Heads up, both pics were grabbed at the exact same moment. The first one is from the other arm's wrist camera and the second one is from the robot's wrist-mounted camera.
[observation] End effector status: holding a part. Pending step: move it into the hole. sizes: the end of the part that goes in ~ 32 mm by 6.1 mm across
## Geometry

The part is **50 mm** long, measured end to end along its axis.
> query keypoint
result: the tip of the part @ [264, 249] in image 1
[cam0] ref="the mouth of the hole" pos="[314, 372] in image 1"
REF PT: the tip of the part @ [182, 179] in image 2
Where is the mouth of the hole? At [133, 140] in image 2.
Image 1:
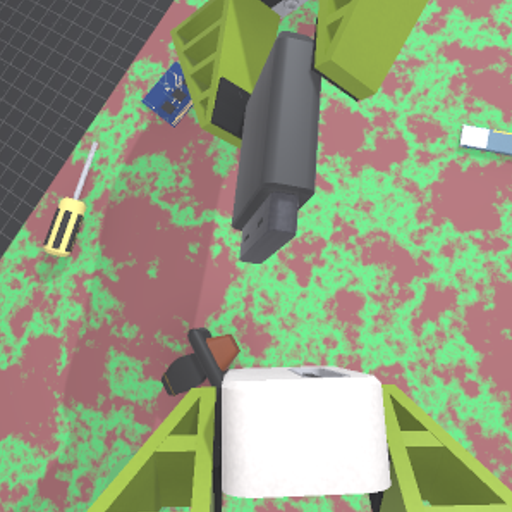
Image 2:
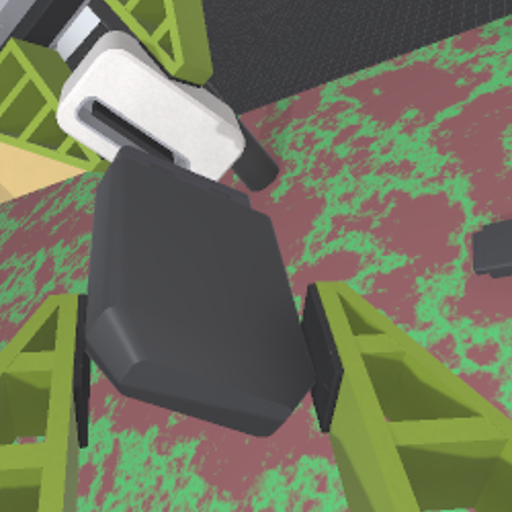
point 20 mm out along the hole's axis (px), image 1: [309, 269]
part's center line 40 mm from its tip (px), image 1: [279, 94]
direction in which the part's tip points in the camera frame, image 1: [-0.10, 0.91, -0.40]
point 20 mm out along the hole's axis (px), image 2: [135, 181]
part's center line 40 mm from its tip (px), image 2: [199, 341]
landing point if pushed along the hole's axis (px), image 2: [173, 127]
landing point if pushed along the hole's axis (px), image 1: [267, 371]
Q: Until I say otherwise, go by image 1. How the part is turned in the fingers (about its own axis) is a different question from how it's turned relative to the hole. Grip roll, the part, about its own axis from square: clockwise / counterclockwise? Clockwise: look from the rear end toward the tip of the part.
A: clockwise
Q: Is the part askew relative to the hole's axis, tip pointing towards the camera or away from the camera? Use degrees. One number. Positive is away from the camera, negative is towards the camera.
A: -5
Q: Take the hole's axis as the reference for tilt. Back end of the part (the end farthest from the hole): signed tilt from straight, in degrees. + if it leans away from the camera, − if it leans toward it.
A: 5°
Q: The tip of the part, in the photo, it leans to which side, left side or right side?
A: left
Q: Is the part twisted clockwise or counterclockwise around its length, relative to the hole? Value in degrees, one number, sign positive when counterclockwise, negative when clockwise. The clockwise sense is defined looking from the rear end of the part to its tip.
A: 10
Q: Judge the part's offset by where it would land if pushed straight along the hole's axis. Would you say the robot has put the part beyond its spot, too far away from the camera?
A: Yes
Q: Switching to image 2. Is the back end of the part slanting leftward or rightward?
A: It slants leftward.
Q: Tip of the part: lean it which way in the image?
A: Left
